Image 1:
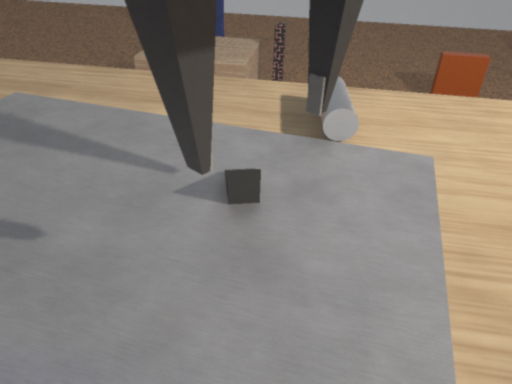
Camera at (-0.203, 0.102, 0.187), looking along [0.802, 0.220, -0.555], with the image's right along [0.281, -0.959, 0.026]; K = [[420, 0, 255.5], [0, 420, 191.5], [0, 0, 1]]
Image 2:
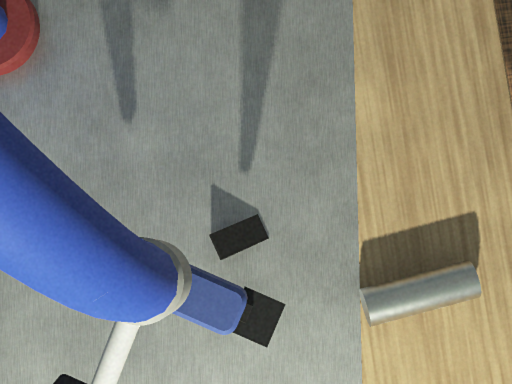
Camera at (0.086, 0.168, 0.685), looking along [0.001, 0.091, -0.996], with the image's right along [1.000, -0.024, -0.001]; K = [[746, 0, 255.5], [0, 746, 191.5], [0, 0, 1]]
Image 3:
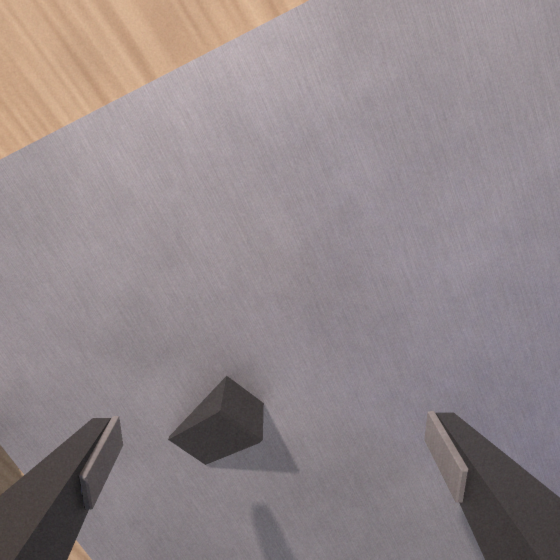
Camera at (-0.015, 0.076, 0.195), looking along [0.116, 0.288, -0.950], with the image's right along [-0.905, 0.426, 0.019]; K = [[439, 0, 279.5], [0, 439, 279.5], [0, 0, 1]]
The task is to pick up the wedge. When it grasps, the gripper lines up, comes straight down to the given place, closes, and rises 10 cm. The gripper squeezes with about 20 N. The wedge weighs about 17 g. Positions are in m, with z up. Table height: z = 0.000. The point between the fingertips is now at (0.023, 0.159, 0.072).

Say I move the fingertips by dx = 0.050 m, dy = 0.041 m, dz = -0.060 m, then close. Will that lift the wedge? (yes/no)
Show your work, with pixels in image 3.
Open fingertips: (117, 454) and (317, 450)
Their height above the table: 0.012 m
Way in: clear.
The fingers overlap it by 0.007 m from their tips.
They meet a corner or a slope.
That's too steep for friction to hold.
Answer: no

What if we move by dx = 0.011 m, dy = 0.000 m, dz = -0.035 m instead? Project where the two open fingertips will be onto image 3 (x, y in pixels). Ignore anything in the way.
(125, 386) and (371, 382)

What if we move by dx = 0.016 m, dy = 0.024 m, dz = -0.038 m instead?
(148, 430) and (380, 427)

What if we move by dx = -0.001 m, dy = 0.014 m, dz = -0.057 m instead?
(180, 373) and (396, 370)

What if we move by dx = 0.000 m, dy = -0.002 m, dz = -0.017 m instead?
(134, 397) and (408, 393)
